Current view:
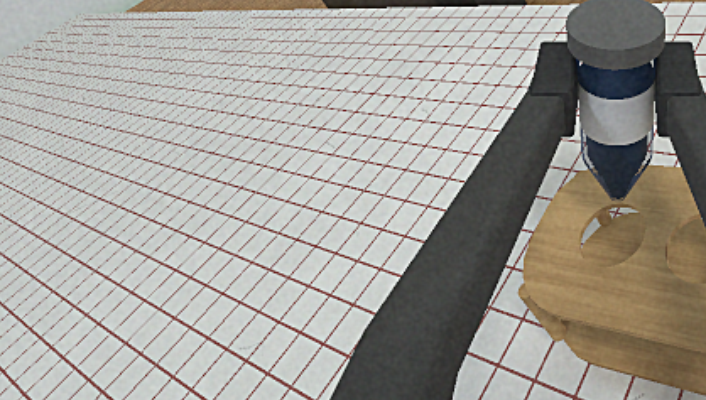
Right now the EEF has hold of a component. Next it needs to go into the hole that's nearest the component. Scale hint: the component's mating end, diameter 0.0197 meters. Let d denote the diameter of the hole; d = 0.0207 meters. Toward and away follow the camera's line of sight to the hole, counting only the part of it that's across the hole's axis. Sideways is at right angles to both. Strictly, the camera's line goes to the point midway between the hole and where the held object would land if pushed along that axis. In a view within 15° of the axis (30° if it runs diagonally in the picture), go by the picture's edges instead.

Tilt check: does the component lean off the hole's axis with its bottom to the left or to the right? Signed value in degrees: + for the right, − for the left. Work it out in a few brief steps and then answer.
Bottom at (617, 194)
50 mm back along its center line: (616, 57)
If it were straight, that would be at (551, 68)
The difference has a component of 61.4 px to the right
At about 4.06 px/mm, that's 61.4 / 4.06 = 15.1 mm
Its back end leans asin(15.1 / 50) = 18° that way, so its bottom points to the left
Answer: -18
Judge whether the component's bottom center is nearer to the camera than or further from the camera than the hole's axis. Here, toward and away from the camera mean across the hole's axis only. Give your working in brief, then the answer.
Bottom at (617, 194), hole at (611, 233)
Gap along the axis ≈ 8.0 mm
Pushed straight in, it lands at (626, 211)
Its miss has a component of 11.4 px further from the camera
Scale that way ≈ 2.69 px/mm
Offset = 11.4 / 2.69 = 4.2 mm
Answer: further
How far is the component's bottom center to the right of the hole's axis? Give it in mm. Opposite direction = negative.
6.7
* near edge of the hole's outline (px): (625, 260)
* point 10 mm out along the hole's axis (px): (600, 212)
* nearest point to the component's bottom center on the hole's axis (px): (602, 217)
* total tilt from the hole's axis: 19 degrees
